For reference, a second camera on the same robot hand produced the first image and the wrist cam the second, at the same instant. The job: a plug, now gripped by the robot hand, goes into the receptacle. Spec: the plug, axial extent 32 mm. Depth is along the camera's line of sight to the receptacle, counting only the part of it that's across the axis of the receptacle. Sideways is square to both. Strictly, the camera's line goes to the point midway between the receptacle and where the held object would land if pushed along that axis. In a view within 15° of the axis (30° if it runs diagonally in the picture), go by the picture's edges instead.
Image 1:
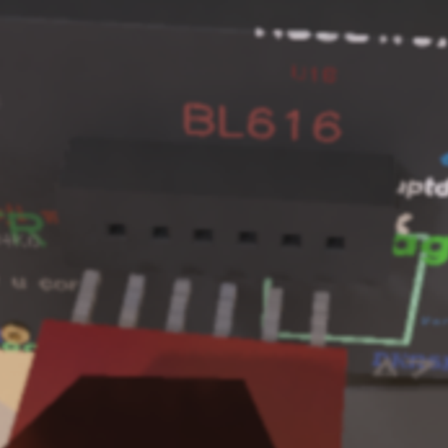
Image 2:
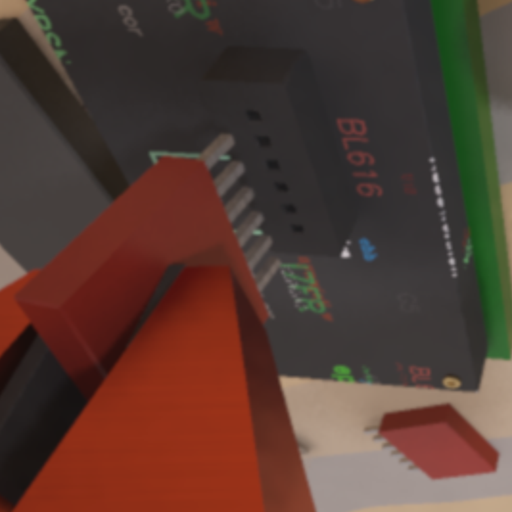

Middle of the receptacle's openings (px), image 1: (225, 238)
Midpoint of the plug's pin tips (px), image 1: (206, 285)
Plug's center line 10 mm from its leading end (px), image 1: (192, 366)
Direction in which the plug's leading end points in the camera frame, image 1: [0.11, -0.74, 0.66]
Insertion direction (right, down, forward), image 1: [0.06, -0.65, 0.76]
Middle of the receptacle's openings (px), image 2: (276, 177)
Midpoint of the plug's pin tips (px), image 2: (253, 203)
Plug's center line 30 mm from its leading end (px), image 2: (108, 374)
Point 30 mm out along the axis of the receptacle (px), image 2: (179, 341)
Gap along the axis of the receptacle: 7 mm
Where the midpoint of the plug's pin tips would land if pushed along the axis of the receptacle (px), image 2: (273, 170)
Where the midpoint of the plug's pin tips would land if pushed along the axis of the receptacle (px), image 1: (212, 238)

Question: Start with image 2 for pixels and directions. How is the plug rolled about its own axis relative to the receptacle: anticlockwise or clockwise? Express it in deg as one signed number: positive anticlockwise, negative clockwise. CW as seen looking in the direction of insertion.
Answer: 1

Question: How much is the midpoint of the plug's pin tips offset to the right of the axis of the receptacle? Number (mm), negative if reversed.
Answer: -1

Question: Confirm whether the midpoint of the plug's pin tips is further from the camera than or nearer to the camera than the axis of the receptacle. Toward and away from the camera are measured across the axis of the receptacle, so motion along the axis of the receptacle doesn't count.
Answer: Nearer

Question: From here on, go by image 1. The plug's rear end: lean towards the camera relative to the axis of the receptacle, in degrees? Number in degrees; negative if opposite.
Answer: -8

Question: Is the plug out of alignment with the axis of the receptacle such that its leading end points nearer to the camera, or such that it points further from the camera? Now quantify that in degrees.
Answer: Nearer, 8°

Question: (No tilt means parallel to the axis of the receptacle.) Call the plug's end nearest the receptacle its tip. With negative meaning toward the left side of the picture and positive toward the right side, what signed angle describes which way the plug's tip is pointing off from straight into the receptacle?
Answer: +2°
